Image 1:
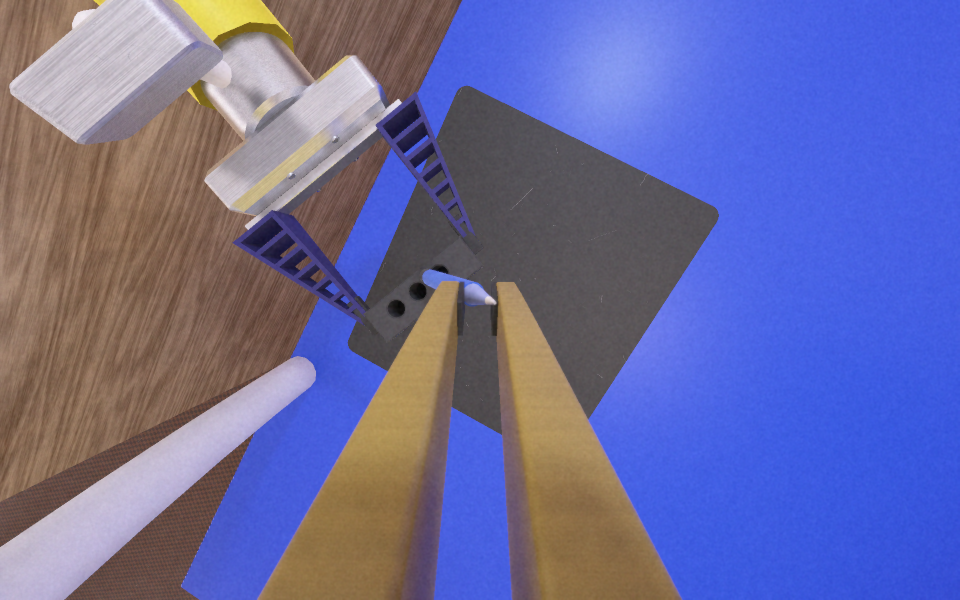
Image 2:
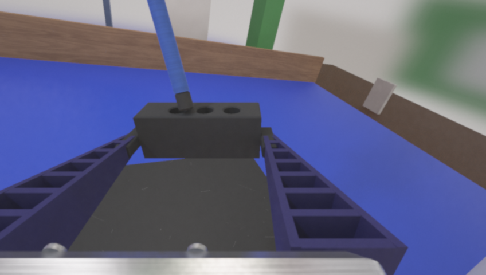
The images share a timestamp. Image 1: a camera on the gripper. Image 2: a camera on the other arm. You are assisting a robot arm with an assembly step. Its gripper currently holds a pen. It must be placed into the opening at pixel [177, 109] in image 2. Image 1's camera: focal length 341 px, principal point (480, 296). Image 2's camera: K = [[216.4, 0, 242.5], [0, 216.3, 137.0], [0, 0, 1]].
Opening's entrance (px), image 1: (439, 273)
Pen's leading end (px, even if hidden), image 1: (426, 276)
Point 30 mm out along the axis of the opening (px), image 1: (433, 273)
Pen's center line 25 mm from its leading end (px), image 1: (435, 279)
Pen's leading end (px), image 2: (186, 109)
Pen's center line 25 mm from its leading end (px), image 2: (175, 69)
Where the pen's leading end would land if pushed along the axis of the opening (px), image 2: (187, 112)
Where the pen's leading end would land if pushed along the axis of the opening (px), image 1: (427, 276)
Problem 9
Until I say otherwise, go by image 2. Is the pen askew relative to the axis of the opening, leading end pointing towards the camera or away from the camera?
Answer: Towards
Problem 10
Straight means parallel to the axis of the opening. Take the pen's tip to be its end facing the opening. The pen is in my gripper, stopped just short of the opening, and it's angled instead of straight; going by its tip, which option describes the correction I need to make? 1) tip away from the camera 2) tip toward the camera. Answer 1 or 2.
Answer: 1
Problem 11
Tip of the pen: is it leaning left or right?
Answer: Right.
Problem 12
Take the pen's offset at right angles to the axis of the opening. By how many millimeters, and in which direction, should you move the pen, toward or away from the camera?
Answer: 6 mm away from the camera
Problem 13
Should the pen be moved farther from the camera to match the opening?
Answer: Yes
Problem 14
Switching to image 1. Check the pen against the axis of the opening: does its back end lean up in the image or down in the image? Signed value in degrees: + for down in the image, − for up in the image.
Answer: 5
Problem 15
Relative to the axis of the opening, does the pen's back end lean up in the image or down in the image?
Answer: Down
